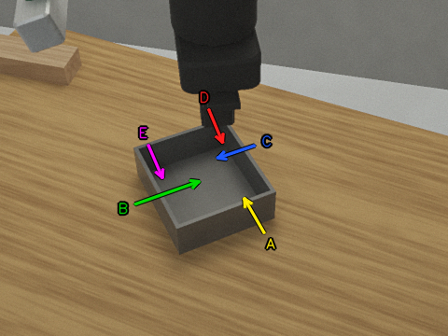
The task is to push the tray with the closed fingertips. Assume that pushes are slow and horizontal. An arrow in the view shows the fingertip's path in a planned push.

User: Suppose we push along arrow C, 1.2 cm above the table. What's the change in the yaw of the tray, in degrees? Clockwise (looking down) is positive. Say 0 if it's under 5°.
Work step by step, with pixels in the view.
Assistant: The push goes from (254, 145) to (217, 157).
In the view, it goes mostly left.
The center of mass is at (203, 186).
The push's line passes above the center of mass.
Pushing left, above the center of mass, turns it counterclockwise.
Answer: -14
